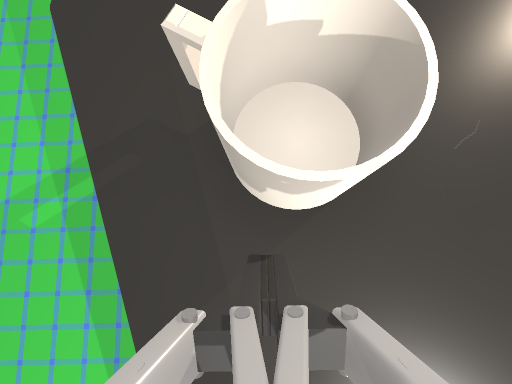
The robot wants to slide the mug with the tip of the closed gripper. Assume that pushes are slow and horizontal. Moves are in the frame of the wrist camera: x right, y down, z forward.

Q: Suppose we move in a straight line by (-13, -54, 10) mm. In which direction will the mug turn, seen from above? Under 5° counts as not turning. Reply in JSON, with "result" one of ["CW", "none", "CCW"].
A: {"result": "CW"}

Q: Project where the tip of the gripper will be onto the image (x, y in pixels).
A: (236, 143)

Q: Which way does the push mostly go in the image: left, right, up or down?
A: up

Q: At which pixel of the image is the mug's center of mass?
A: (291, 115)

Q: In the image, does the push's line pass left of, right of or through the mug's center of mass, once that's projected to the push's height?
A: Left of it

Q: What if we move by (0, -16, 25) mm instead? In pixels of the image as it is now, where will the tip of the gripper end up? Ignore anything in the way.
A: (265, 224)

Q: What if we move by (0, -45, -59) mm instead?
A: (278, 134)

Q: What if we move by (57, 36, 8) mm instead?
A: (393, 345)
